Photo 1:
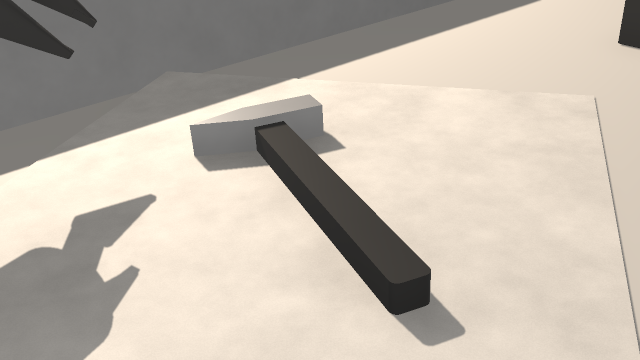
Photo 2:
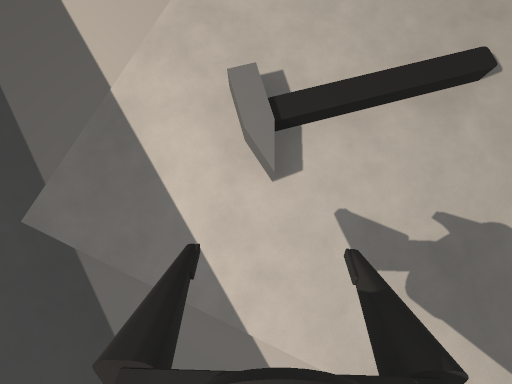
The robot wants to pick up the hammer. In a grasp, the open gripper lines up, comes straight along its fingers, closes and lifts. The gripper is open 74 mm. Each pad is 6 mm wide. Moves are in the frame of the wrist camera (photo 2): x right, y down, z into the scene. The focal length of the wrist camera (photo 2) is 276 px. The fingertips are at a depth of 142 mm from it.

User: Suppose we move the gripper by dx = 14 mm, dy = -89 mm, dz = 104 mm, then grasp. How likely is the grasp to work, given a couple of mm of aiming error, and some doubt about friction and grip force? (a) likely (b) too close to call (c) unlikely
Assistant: b
